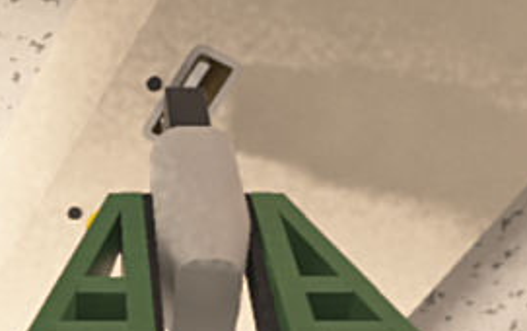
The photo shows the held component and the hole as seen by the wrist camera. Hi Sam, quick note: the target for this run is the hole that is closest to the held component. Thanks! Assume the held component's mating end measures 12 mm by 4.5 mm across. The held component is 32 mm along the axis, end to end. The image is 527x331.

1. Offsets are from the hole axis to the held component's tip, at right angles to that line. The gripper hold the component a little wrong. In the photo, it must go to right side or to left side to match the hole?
Right side
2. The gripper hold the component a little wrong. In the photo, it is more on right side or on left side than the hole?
Left side
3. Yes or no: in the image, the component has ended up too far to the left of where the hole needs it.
Yes
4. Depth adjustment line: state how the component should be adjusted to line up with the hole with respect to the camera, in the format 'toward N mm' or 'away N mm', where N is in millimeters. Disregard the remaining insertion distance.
away 1 mm
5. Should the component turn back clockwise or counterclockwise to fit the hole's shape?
clockwise
